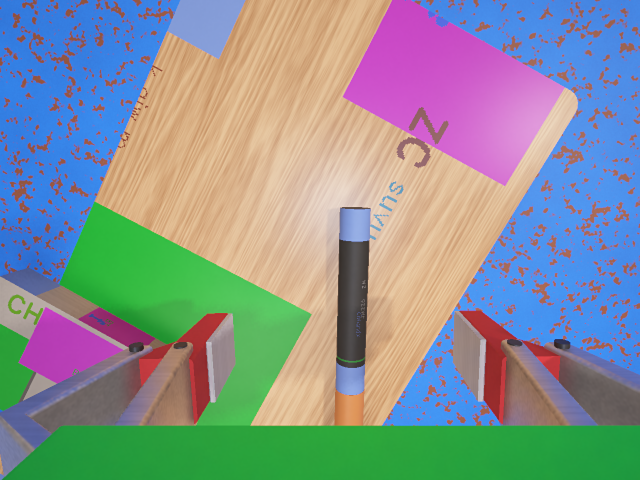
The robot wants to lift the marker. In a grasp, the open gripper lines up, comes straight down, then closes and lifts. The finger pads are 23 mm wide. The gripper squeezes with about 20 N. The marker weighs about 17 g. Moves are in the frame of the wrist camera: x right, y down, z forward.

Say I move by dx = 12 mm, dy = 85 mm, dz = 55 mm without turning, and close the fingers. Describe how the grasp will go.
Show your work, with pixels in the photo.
Open fingertips: [275, 461] and [441, 461]
Their height above the table: 8 mm
Way in: clear.
The fingers overlap it by 8 mm from their tips.
Width at the pads: 15 mm
Once gripped, the pads press on it about 5° from head-on.
Weight: about 17 g
Center of mass: [351, 336], 68 mm horizontally from the middle of where it's gripped
The pads can hold that.
Answer: It's held firmly, and lifts cleanly.

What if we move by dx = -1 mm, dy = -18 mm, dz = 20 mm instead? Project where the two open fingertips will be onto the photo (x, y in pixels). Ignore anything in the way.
[242, 292] and [437, 289]

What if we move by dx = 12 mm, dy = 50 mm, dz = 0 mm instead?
[262, 452] and [481, 452]
